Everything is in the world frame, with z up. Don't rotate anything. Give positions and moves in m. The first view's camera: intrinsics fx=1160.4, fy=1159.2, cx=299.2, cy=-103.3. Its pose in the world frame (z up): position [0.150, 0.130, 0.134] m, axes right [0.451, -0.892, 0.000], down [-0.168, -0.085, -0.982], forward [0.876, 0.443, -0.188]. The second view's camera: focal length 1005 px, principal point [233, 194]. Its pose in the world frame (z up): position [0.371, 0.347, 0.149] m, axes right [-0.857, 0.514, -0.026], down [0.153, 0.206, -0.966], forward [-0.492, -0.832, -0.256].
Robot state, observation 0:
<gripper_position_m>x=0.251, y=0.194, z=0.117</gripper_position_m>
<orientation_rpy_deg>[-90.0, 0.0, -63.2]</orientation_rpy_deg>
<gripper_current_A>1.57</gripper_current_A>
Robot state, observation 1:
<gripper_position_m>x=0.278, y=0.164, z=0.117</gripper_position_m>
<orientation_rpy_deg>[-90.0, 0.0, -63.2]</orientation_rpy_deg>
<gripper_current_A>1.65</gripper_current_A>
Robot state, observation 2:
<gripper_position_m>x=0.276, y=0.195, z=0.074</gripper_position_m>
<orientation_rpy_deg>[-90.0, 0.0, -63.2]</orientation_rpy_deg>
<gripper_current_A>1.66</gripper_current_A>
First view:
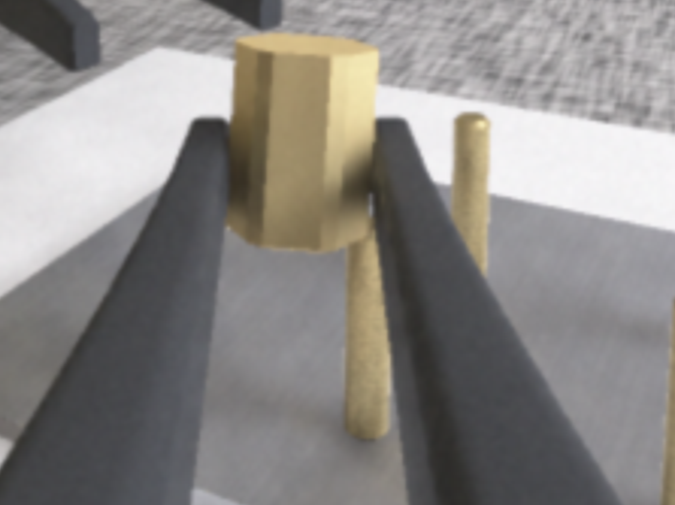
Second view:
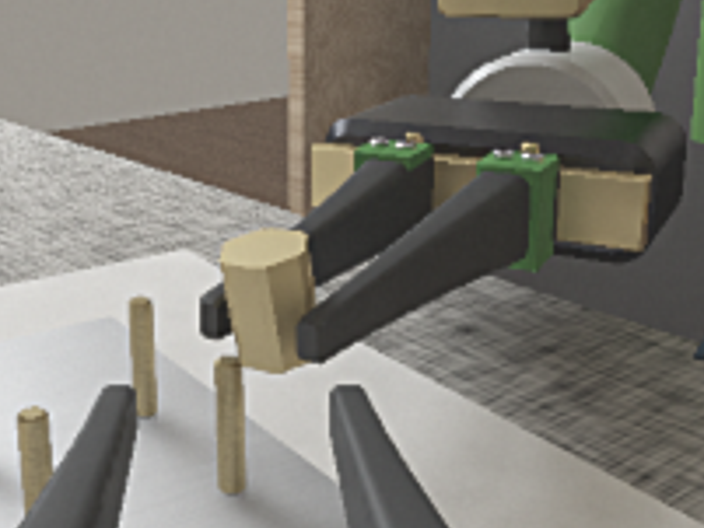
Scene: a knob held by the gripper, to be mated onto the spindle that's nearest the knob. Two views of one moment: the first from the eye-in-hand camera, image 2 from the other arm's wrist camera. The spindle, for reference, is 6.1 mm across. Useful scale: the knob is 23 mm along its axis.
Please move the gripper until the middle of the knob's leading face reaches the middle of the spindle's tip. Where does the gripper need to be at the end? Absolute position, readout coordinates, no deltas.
x=0.285, y=0.189, z=0.072

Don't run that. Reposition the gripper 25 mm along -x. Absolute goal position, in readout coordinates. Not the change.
x=0.251, y=0.195, z=0.074
